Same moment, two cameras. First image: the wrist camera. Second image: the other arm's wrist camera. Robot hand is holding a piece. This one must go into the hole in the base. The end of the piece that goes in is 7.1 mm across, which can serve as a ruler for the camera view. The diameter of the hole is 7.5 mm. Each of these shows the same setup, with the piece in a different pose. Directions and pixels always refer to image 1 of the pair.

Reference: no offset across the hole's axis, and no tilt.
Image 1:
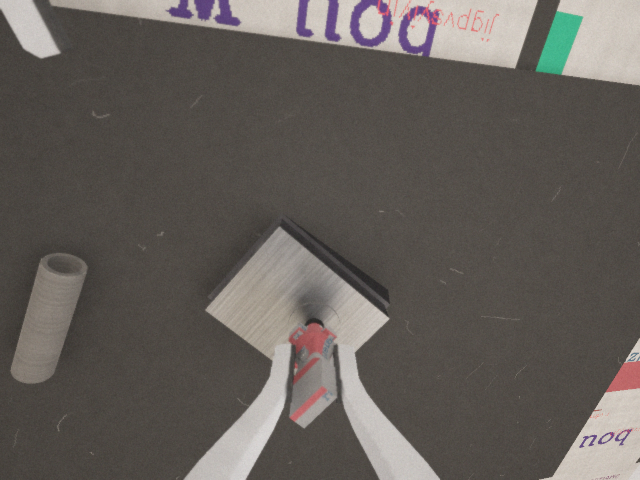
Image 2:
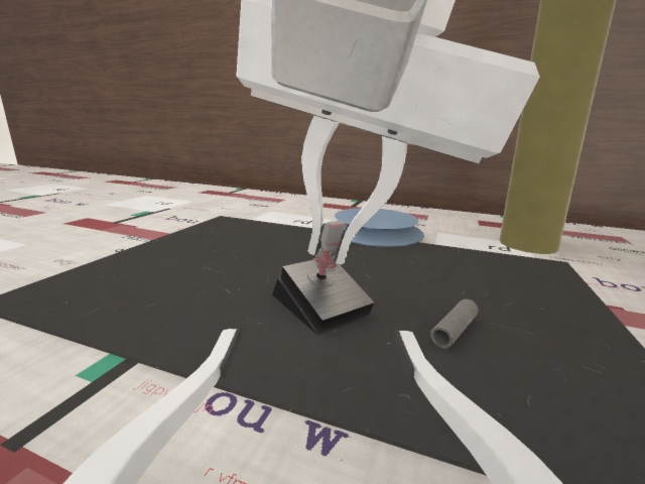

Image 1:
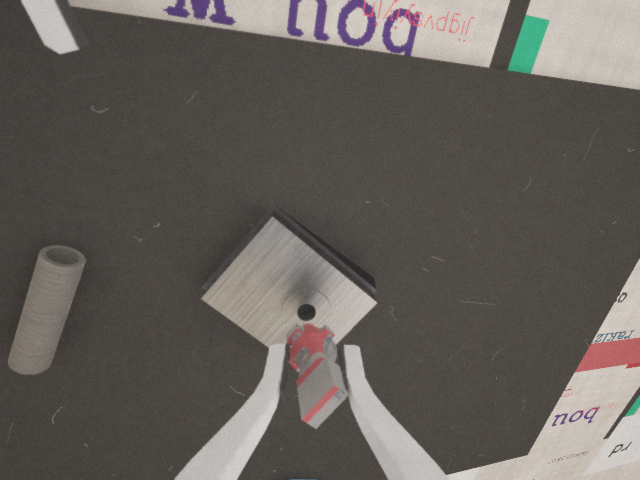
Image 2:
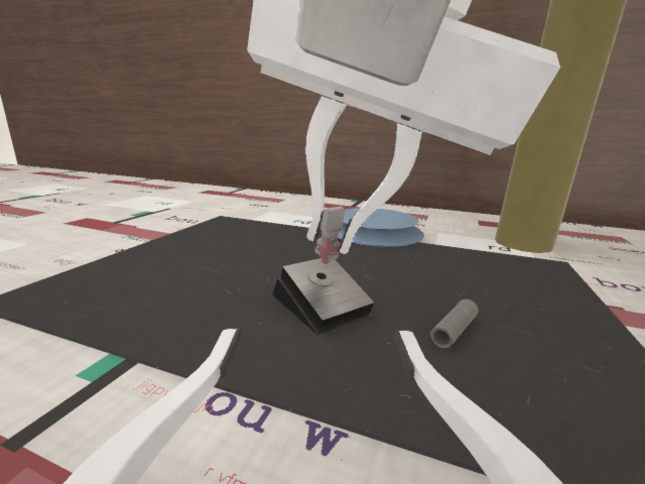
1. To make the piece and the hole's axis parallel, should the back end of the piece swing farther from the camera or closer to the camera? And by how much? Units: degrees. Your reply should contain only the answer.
0°
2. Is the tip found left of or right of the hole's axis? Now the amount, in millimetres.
0 mm
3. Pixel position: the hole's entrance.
[306, 312]
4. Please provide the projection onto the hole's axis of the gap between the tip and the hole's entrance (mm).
12 mm

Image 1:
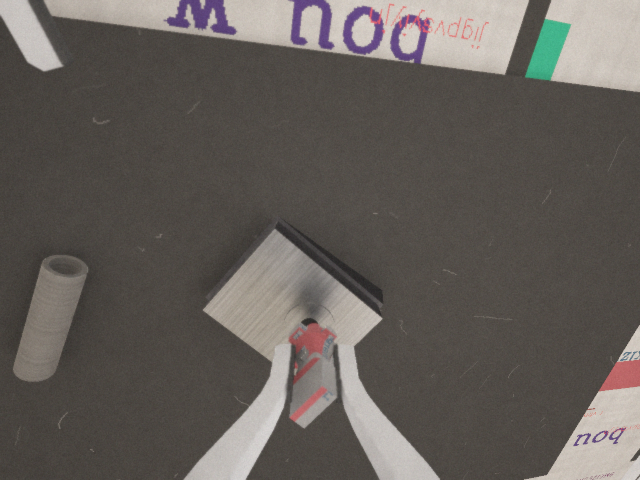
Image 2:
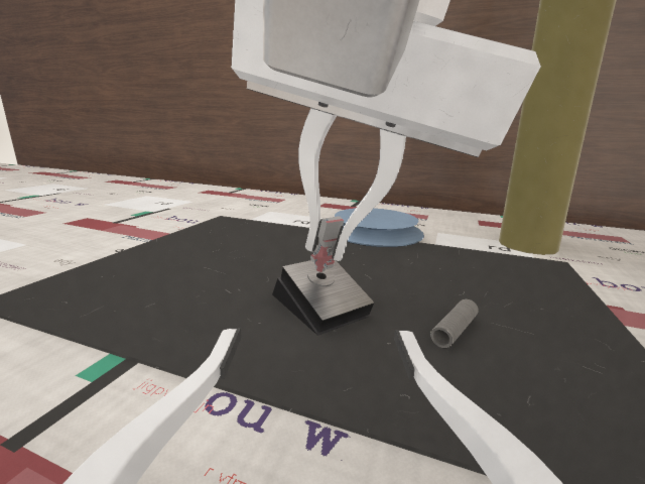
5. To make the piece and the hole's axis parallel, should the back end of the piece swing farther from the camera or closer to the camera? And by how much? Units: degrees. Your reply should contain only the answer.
0°
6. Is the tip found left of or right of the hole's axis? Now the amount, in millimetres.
Right, 2 mm
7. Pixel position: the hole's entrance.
[309, 326]
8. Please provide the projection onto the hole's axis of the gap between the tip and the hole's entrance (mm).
7 mm

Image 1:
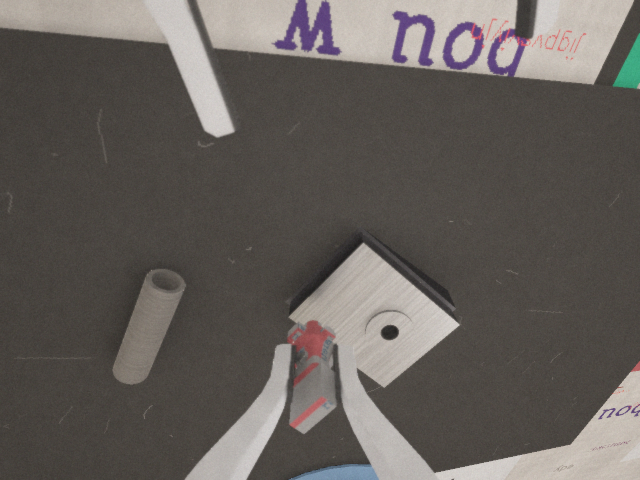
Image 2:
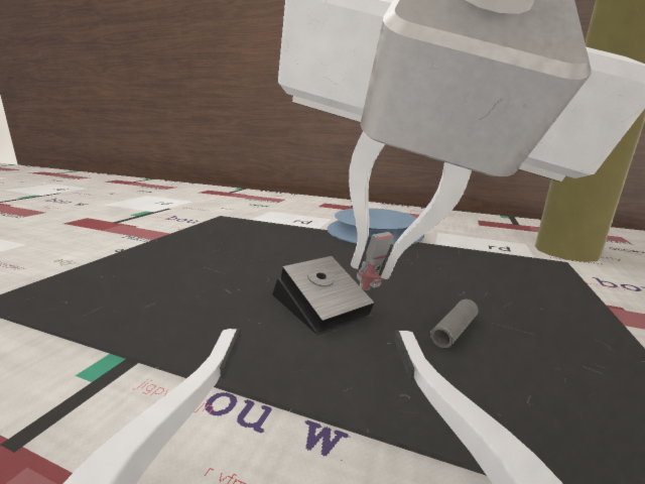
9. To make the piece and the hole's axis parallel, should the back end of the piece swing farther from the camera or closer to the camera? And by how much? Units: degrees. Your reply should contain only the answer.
Closer, 1°
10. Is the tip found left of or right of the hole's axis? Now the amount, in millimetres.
Left, 29 mm
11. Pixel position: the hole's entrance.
[389, 332]
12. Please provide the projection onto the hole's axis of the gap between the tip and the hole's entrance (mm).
12 mm

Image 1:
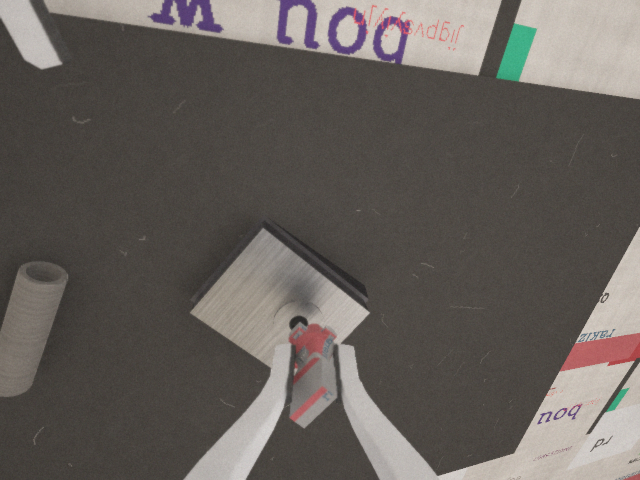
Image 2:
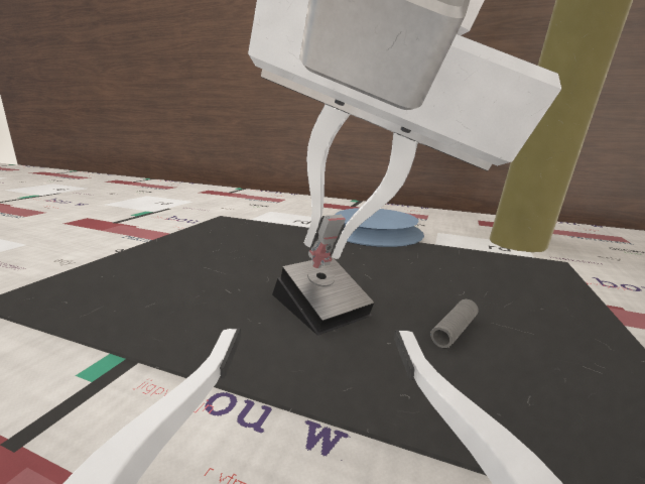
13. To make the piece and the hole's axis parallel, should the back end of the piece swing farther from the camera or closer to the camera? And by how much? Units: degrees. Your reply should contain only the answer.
Farther, 1°
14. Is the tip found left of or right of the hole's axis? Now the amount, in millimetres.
Right, 5 mm
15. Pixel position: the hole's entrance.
[298, 324]
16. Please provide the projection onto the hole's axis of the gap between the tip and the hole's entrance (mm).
9 mm
